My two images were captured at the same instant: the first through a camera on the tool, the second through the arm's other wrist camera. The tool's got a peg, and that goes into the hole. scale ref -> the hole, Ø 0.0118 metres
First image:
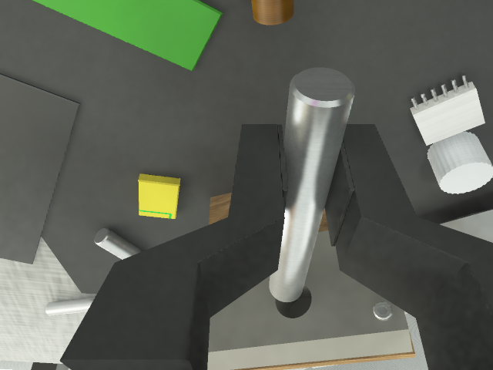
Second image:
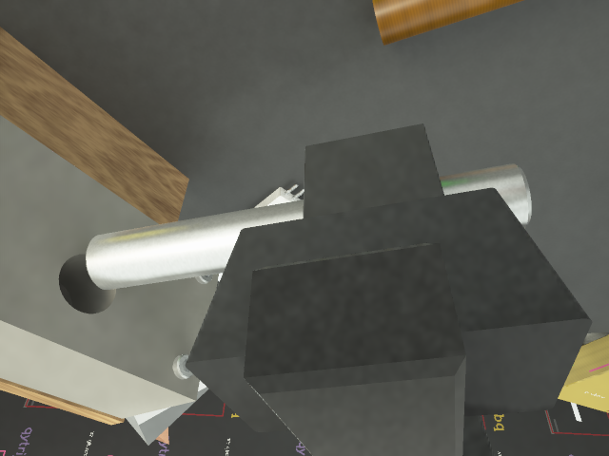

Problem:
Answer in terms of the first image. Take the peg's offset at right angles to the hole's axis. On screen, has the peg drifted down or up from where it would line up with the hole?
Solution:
Up
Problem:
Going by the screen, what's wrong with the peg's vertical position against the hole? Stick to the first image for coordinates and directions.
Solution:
It's high
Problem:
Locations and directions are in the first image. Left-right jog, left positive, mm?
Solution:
-1 mm
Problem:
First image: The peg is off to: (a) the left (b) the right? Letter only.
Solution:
a
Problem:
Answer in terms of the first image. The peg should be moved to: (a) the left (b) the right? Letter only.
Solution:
b
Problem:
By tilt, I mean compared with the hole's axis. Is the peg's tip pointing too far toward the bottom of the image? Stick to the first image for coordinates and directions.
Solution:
Yes
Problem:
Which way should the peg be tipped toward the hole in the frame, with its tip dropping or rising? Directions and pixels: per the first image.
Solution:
rising
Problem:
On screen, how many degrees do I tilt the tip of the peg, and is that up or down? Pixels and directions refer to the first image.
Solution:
2°, up
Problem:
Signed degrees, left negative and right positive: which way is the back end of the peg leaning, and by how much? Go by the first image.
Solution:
+22°
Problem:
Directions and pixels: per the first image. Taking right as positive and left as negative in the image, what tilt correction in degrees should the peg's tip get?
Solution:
22°
